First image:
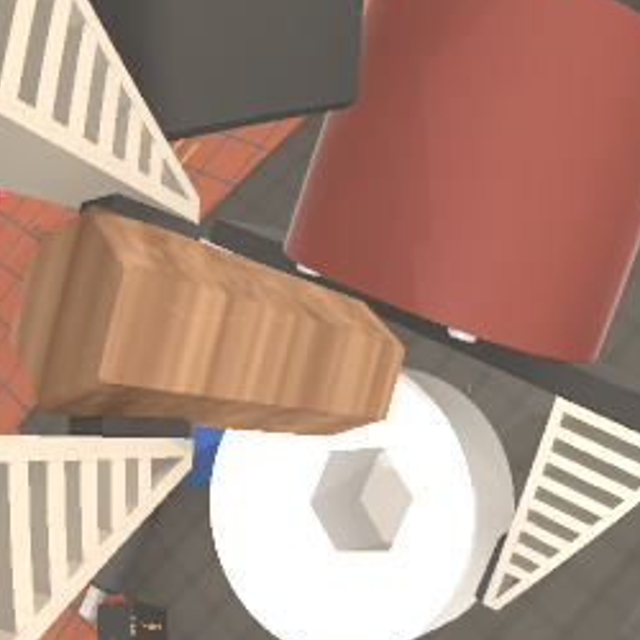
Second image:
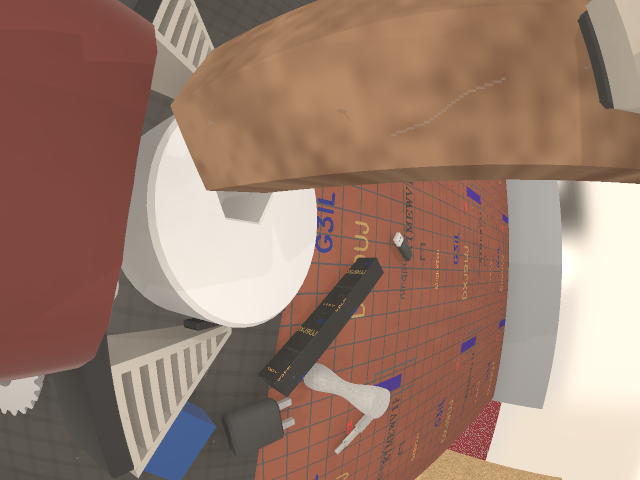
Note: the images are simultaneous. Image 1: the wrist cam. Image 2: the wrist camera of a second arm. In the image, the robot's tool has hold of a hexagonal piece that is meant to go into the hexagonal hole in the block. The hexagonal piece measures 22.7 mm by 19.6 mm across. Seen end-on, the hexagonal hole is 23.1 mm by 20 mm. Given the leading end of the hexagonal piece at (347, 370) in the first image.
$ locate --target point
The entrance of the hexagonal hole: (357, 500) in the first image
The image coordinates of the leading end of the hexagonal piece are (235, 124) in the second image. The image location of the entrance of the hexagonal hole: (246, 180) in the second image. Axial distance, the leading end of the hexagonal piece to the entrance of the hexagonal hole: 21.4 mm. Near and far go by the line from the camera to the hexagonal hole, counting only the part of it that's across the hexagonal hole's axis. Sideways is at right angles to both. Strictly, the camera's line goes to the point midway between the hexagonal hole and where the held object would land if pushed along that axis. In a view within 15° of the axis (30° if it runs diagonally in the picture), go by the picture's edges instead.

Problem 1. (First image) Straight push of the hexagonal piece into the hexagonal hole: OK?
Not yet. Swing the hexagonal piece's tail end 3° to the near side, pivoting on its tip. Twist it 9° clockwise, as seen from its tail end. Shift the hexagonal piece 22.8 mm toward the bottom of the picture and 8.7 mm to the far side. Then guide it straight in.
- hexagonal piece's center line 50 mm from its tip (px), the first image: (103, 316)
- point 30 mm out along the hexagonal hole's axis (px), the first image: (264, 507)
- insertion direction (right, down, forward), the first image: [0.43, 0.10, 0.90]
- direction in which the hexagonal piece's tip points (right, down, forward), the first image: [0.47, 0.10, 0.88]
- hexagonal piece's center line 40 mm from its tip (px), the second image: (558, 75)
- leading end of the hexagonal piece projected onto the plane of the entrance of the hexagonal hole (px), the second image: (160, 157)
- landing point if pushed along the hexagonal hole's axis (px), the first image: (405, 382)
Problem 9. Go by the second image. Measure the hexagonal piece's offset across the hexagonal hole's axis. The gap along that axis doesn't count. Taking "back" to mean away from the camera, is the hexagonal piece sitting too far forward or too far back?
too far forward
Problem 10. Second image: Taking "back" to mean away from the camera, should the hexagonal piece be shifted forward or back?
back
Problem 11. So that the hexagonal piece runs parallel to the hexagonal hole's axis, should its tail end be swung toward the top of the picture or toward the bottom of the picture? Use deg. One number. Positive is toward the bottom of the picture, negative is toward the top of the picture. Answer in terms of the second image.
-2
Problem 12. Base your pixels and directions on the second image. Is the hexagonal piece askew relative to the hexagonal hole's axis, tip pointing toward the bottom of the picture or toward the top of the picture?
up
